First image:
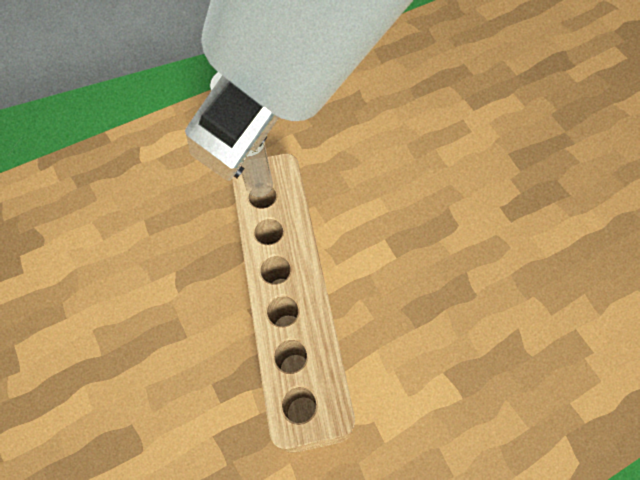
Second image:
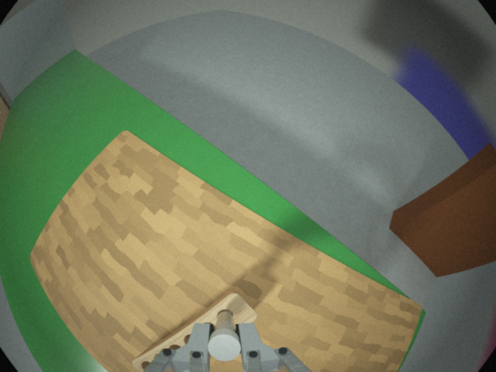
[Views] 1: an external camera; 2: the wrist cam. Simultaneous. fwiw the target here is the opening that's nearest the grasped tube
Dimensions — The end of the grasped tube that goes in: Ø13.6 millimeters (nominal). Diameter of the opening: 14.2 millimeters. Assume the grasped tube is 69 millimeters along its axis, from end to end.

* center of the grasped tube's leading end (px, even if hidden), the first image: [259, 185]
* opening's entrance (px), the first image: [262, 195]
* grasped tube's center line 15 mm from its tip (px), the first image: [255, 168]
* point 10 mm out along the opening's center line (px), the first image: [259, 184]
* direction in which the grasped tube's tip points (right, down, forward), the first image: [0.02, 0.44, 0.90]
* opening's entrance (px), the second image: [225, 316]
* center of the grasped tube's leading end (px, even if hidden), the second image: [225, 318]
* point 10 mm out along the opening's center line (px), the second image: [225, 319]
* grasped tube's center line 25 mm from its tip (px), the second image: [224, 326]
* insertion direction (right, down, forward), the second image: [-0.11, 0.46, 0.88]
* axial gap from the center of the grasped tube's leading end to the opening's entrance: 8.9 mm
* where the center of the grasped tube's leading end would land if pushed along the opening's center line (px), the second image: [225, 316]
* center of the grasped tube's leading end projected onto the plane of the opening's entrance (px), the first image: [261, 195]
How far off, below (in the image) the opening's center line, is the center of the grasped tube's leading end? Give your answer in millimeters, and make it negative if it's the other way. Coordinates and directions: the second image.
-0.2
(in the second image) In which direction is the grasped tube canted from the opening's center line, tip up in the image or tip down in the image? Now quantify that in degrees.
0°
